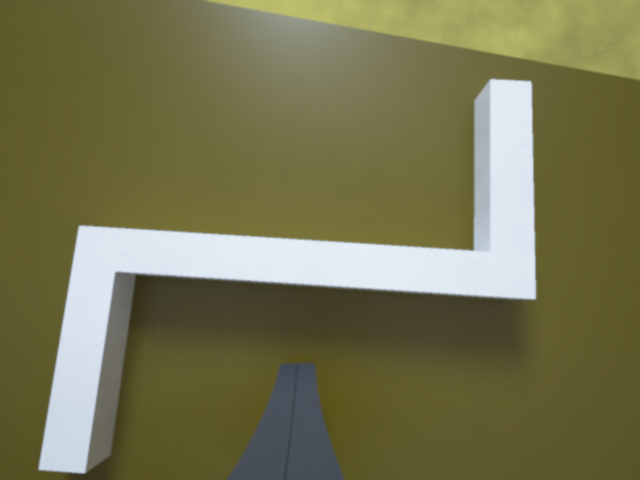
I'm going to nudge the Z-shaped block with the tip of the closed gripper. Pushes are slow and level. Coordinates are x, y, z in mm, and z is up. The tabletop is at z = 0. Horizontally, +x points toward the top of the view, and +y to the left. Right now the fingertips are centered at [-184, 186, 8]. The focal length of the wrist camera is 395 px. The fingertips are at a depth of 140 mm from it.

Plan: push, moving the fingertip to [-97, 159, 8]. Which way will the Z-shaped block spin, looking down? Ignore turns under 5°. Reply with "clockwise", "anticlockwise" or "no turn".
anticlockwise

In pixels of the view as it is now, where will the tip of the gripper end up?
[367, 134]

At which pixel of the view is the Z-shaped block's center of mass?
[303, 263]

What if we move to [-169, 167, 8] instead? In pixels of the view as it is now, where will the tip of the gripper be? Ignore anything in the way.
[351, 321]
